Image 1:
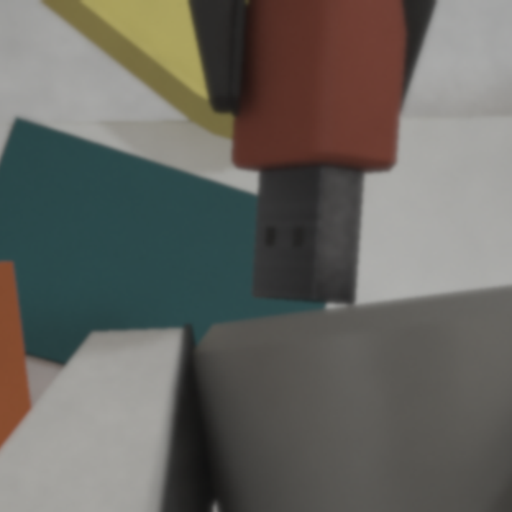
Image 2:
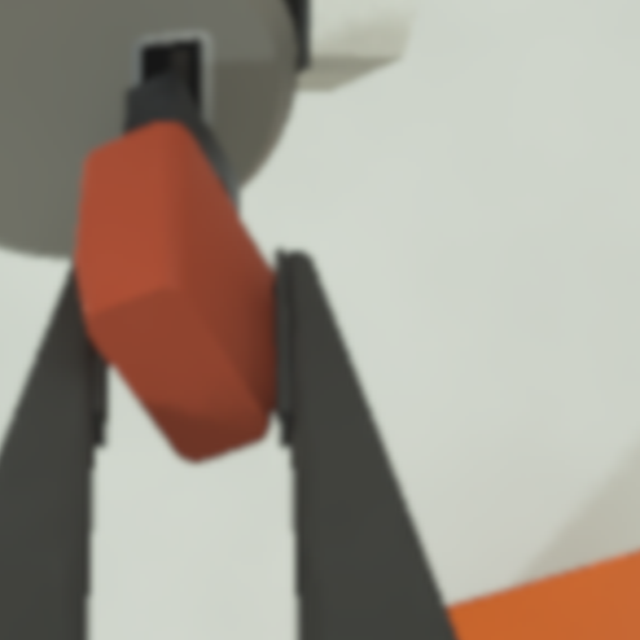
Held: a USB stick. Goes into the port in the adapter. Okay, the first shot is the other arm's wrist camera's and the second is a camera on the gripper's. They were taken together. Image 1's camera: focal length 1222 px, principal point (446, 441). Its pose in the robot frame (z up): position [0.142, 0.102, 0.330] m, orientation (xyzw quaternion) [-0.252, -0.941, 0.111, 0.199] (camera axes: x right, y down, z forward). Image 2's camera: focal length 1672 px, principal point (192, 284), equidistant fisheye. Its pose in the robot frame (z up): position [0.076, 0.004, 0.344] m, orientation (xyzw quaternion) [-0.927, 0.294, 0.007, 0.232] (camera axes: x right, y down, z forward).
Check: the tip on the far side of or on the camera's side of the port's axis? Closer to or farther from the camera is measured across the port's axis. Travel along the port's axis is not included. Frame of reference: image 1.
far side
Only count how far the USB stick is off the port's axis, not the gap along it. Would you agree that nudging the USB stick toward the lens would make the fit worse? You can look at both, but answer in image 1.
No
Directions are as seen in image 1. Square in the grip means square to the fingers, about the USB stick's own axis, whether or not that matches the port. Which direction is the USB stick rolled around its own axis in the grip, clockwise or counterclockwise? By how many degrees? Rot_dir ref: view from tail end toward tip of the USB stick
counterclockwise, 27°
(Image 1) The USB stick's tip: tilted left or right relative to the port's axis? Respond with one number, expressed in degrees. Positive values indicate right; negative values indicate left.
-12
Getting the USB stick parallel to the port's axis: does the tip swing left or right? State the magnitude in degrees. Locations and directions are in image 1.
right, 12°
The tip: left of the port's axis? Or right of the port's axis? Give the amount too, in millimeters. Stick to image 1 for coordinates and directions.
left, 1 mm
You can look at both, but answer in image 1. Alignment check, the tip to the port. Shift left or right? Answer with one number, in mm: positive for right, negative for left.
1
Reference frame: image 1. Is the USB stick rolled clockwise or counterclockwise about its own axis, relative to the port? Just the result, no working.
counterclockwise
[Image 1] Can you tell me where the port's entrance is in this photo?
(312, 312)
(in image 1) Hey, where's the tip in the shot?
(301, 301)
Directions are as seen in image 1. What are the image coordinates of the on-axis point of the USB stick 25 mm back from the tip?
(319, 23)
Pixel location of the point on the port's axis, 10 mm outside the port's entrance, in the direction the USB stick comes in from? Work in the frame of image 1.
(296, 201)
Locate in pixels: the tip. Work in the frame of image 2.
(183, 134)
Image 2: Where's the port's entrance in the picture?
(172, 106)
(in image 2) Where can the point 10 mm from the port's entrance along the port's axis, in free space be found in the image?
(197, 179)
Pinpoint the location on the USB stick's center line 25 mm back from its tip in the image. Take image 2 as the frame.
(182, 334)
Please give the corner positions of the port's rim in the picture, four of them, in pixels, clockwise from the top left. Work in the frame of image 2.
(139, 43), (203, 36), (202, 165), (142, 173)
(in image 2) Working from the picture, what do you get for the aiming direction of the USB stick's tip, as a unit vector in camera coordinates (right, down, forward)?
[0.00, -0.62, 0.78]
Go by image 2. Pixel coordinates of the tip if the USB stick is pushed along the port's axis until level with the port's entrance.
(180, 126)
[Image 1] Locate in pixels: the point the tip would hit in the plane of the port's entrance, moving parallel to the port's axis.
(303, 313)
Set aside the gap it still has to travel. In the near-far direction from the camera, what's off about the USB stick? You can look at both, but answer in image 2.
It's too far from the camera.
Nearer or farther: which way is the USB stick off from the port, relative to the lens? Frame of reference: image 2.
Farther
